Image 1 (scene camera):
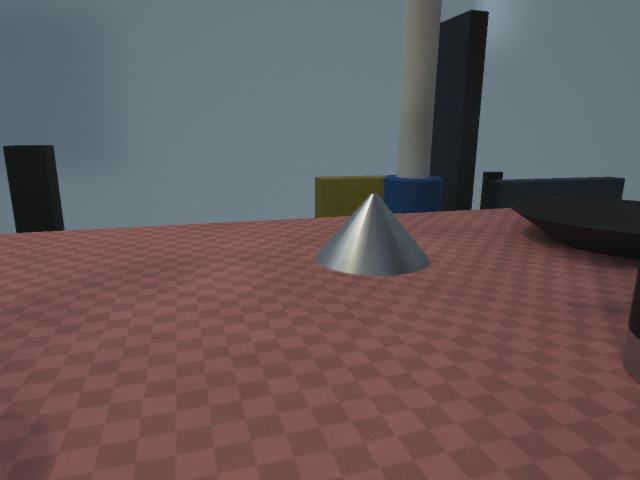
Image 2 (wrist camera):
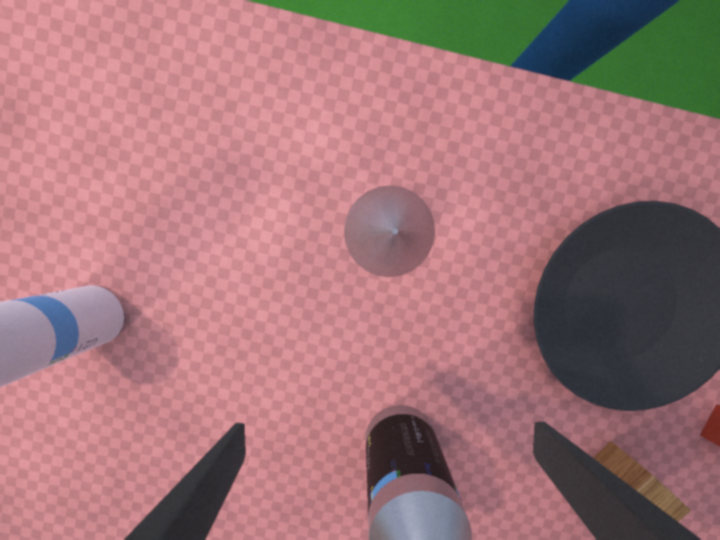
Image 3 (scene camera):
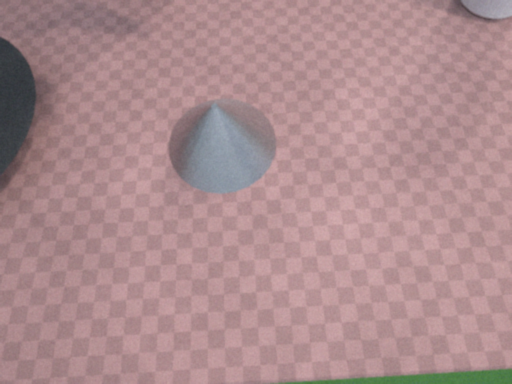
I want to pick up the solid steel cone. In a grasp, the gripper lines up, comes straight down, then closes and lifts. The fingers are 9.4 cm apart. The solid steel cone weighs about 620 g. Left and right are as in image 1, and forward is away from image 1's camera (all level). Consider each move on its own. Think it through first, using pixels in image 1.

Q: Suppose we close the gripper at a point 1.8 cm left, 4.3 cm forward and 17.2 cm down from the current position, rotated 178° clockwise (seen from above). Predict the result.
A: Open fingertips: (318, 255) and (433, 237)
Their height above the table: 1.5 cm
Way in: clear.
The fingers overlap it by 1.4 cm from their tips.
They meet a corner or a slope.
That's too steep for friction to hold.
Answer: It slips out as the fingers close.

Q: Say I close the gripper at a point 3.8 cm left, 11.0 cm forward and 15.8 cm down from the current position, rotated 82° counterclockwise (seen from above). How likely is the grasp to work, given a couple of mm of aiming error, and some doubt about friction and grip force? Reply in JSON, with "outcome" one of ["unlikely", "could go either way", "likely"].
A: Open fingertips: (320, 198) and (372, 216)
Their height above the table: 3.0 cm
Way in: a finger hits the solid steel cone at (372, 194).
Answer: {"outcome": "unlikely"}
